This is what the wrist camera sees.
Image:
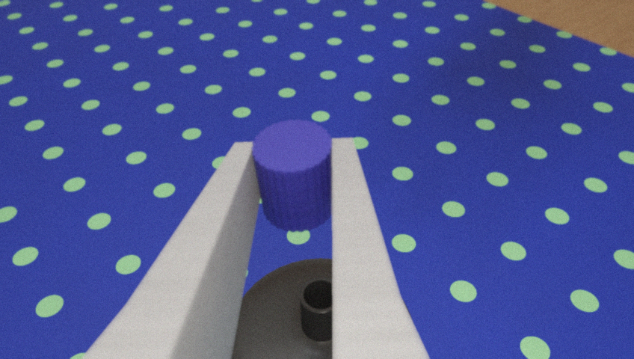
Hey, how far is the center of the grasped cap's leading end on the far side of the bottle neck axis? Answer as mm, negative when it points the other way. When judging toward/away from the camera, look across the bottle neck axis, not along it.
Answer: 2.9
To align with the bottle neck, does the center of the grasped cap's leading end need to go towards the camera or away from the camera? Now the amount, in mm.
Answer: Towards, 2.9 mm
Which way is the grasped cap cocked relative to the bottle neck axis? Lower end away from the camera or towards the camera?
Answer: Away
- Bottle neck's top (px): [320, 294]
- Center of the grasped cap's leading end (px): [299, 204]
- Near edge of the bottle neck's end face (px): [321, 312]
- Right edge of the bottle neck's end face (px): [341, 293]
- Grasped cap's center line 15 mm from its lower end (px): [293, 160]
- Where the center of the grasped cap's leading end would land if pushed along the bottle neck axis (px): [303, 287]
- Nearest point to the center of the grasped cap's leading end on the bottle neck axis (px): [319, 211]
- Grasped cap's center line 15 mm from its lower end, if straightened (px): [296, 158]
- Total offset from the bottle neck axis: 5.7 mm
